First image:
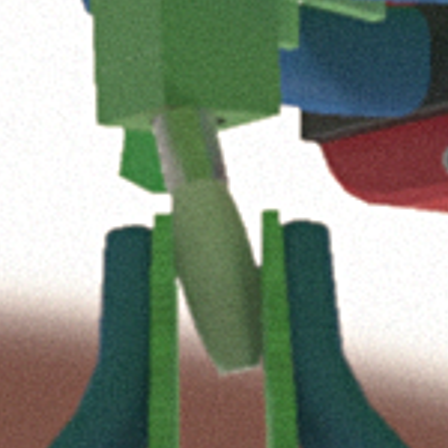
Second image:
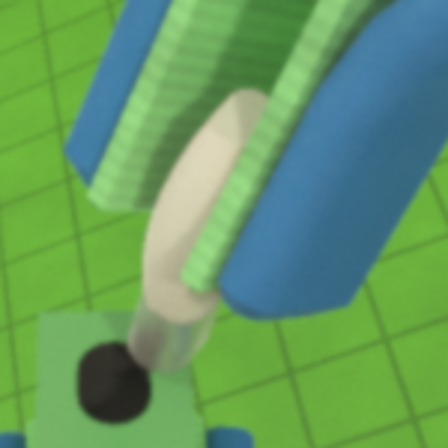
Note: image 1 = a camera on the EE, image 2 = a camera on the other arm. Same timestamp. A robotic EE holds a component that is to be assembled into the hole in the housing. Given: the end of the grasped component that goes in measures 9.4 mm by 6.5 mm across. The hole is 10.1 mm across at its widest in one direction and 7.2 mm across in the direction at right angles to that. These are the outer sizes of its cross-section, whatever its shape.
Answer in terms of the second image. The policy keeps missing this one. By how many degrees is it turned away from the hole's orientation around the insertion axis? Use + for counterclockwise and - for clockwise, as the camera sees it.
-35°
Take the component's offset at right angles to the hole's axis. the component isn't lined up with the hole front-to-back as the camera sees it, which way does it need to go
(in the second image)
forward, toward the camera
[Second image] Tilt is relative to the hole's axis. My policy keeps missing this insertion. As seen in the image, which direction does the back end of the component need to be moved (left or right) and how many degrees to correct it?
Left, 10 degrees
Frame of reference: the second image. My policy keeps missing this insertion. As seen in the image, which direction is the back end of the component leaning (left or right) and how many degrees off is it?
Right, 10 degrees
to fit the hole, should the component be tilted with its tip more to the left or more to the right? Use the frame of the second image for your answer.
right
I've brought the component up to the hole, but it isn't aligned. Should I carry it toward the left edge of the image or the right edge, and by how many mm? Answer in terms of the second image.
The left edge, 5.2 mm
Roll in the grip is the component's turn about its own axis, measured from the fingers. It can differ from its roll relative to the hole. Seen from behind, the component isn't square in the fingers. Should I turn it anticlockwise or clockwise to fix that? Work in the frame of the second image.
clockwise
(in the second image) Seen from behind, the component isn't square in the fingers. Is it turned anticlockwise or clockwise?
anticlockwise
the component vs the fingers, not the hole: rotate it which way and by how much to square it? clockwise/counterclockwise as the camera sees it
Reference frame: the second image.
clockwise, 18°
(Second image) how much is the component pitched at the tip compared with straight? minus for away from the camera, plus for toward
-4°
